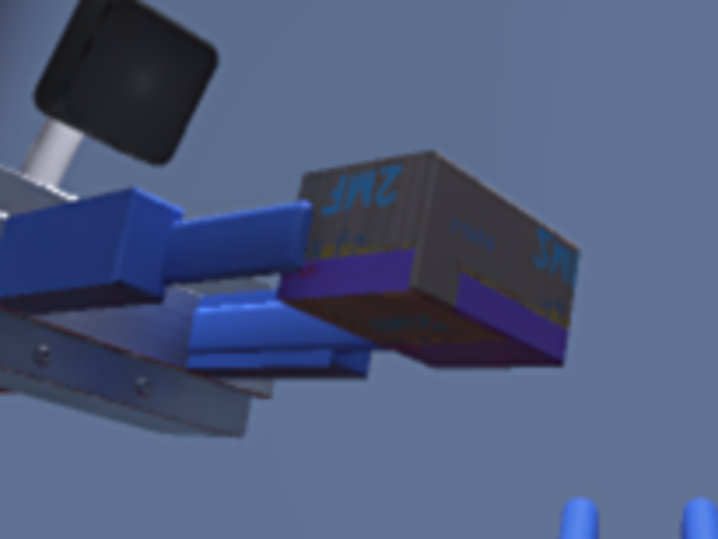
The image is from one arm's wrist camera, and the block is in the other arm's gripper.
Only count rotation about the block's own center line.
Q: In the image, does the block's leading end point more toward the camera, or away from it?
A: Toward

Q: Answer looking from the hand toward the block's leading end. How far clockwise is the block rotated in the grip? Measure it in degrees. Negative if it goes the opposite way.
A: -1.0

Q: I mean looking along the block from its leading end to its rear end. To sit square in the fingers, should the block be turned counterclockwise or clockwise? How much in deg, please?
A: Counterclockwise, 1.0°
